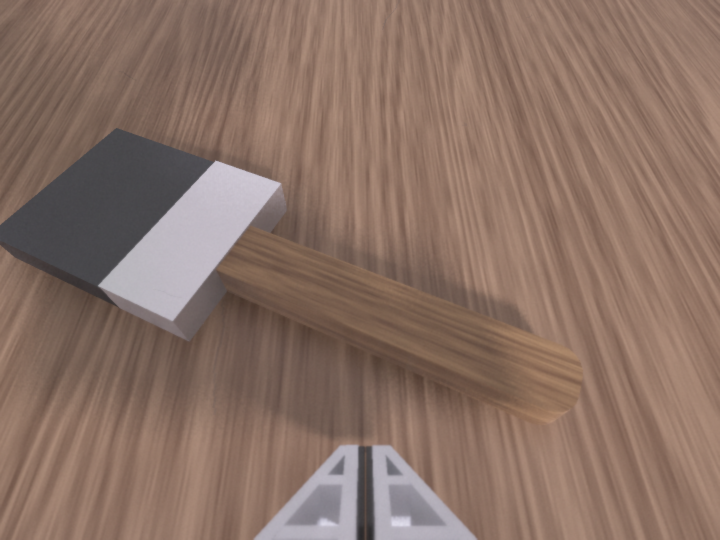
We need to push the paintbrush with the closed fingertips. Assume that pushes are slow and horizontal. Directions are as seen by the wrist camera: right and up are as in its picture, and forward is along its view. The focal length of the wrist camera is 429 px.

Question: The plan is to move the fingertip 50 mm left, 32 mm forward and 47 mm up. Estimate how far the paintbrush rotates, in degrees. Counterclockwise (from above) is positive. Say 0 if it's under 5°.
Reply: 0

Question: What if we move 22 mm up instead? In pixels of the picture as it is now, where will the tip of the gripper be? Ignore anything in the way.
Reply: (365, 363)

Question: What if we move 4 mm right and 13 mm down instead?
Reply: (381, 517)

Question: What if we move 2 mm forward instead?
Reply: (365, 456)

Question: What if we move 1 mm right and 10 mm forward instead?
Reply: (368, 442)

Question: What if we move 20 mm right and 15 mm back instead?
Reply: (467, 493)
